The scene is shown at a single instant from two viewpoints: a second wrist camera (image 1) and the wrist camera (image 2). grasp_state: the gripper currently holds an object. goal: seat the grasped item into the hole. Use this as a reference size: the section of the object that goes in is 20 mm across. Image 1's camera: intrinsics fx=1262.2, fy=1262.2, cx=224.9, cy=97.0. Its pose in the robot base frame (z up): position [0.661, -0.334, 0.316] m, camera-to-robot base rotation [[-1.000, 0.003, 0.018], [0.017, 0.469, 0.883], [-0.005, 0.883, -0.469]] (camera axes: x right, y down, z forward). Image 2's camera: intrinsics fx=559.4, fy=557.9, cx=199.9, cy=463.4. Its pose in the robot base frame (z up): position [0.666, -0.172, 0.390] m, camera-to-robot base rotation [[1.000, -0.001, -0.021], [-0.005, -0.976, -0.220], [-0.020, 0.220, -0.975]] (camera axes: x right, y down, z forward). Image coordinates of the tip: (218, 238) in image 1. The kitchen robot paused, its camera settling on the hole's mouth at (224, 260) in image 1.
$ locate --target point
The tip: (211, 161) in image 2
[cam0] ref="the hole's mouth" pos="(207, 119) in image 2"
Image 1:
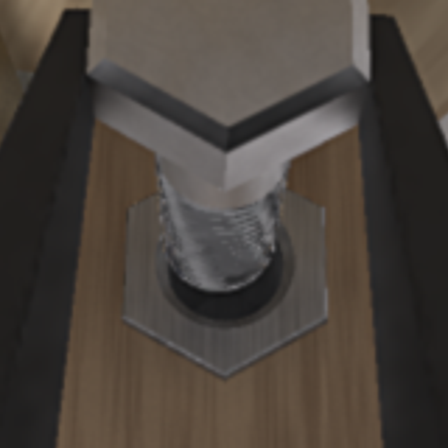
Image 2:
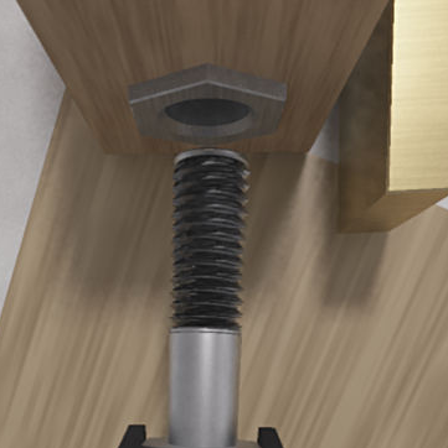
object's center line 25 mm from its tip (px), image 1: (221, 188)
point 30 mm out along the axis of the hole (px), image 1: (221, 193)
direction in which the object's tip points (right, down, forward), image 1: [-0.02, 0.41, 0.91]
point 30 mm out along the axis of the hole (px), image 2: (207, 247)
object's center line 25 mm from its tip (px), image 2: (207, 264)
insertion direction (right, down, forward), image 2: [-0.01, -0.98, -0.22]
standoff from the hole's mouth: 9 mm
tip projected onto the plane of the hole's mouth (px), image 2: (211, 120)
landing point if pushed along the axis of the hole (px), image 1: (219, 257)

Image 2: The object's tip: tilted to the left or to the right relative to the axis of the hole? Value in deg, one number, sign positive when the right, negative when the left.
2

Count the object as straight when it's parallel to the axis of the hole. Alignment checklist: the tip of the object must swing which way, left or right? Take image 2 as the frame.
left

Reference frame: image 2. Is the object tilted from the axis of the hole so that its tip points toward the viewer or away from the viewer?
away

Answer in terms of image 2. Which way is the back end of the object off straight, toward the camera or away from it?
Toward the camera, by 4°.

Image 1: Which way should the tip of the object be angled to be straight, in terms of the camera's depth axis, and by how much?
Toward the camera, 4°

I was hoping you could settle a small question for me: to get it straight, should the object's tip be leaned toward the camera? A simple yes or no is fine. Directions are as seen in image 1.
Yes
